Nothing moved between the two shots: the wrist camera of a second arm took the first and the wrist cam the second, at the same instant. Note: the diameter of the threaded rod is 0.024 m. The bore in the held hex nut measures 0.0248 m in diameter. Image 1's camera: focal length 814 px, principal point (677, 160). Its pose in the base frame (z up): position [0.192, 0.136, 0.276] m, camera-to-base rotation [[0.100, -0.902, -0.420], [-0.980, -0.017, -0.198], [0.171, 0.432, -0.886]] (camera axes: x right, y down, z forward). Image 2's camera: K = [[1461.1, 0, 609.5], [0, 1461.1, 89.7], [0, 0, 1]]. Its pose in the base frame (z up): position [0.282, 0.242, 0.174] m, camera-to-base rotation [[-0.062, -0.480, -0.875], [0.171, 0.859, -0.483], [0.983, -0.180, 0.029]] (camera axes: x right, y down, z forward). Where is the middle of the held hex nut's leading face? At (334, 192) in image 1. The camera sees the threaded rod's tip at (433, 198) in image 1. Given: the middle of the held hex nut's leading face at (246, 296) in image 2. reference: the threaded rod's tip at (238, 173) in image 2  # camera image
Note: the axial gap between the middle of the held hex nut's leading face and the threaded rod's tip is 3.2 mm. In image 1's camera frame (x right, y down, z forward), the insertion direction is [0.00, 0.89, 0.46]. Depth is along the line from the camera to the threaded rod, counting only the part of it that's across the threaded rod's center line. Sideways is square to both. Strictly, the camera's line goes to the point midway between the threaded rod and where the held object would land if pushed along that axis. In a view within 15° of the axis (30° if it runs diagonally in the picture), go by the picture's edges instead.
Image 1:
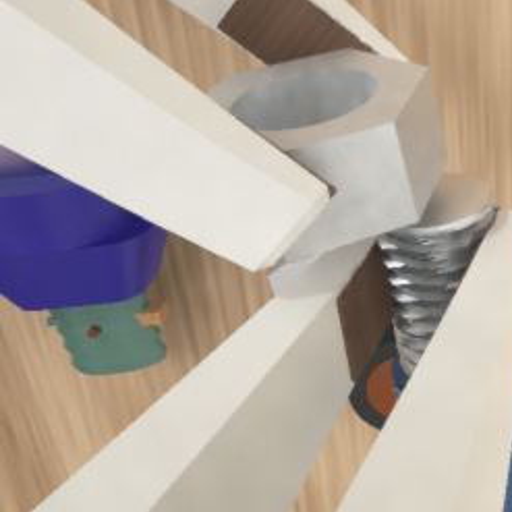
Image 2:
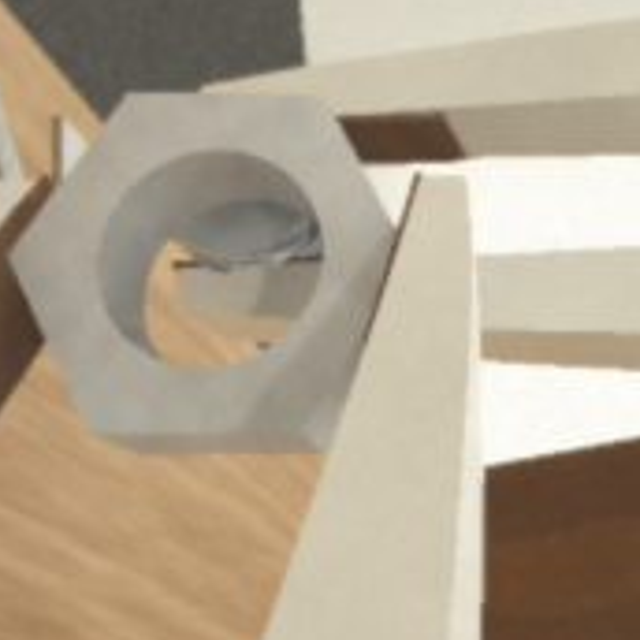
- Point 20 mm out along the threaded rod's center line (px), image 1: (418, 104)
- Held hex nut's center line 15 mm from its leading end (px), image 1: (313, 123)
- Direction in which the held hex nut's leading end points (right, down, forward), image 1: [0.04, 0.86, 0.51]
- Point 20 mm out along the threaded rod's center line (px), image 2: (194, 115)
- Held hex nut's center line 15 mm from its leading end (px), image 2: (220, 267)
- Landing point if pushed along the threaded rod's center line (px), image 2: (252, 302)
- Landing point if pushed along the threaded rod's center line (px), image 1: (338, 207)
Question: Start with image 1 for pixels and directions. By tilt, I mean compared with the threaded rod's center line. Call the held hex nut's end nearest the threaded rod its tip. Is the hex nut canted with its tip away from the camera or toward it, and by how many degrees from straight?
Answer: Tip away from the camera, 2°
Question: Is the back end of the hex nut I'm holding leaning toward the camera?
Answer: Yes.
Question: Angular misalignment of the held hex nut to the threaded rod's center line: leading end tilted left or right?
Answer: Right
